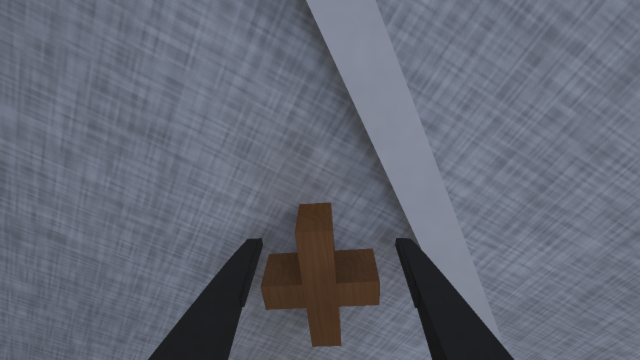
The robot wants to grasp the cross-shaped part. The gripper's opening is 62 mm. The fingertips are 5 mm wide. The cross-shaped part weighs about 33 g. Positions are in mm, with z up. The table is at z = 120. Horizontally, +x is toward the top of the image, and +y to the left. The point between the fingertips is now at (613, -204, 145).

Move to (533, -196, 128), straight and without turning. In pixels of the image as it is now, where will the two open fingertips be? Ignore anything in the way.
(266, 323) and (363, 323)

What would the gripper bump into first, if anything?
The cross-shaped part

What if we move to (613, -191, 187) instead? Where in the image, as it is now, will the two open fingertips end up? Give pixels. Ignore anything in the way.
(200, 320) and (382, 321)

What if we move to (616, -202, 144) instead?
(260, 235) and (392, 235)

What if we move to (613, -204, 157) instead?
(257, 260) and (401, 260)
